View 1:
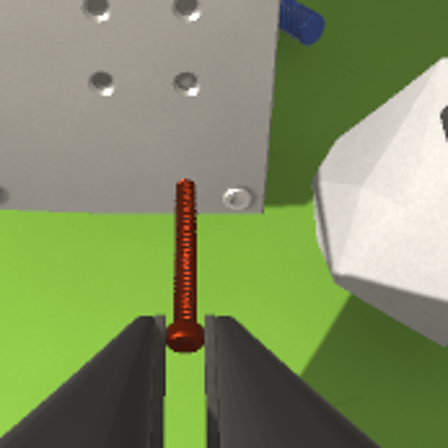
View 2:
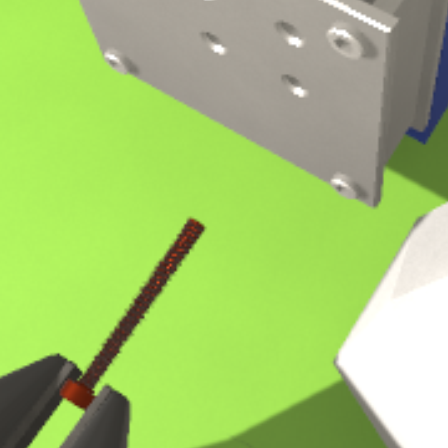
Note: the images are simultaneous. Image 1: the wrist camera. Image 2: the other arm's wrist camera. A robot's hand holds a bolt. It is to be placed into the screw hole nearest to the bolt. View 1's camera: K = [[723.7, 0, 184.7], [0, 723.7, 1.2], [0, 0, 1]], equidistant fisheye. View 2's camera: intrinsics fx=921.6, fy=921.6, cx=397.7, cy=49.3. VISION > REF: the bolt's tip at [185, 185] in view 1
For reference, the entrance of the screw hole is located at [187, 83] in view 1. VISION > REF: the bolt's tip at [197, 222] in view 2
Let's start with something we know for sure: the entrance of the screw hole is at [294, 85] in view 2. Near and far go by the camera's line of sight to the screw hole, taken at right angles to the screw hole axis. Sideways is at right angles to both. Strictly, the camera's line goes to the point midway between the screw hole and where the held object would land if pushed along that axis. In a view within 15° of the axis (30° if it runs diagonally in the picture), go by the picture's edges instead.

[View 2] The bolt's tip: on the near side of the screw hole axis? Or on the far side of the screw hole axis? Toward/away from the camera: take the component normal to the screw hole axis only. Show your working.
View 2: tip at [197, 222], screw hole at [294, 85]
View 1: tip at [185, 185], screw hole at [187, 83]
Let g be the gap along the axis, d the offset away from view 2's camera, and s the offset to the right in view 2
s ≈ 0.2 mm
In view 2 it looks 23.1 mm out along the axis: 0.92 g + 0.39 d = 23.1
In view 1 it looks 14.7 mm out along the axis: 0.55 g + 0.79 d + 0.26 s = 14.7
Solving: g = 24.5 mm, d = 1.5 mm
=> far side
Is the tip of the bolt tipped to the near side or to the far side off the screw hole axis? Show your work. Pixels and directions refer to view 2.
If it were straight, the bolt would be seen about 77° from end-on
It's seen about 81° from end-on
Its back end leans 81 - 77 = 4° to the far side, so its tip points to the near side
=> near side
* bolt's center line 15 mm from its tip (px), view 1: [185, 267]
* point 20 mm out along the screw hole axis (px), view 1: [187, 158]
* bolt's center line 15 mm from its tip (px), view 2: [131, 319]
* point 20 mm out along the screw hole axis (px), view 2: [217, 193]
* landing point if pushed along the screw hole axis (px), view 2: [293, 89]
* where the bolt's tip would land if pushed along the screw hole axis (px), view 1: [185, 90]
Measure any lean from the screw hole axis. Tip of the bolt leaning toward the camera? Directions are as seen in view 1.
Yes
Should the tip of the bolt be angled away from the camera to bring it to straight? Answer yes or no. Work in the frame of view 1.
yes
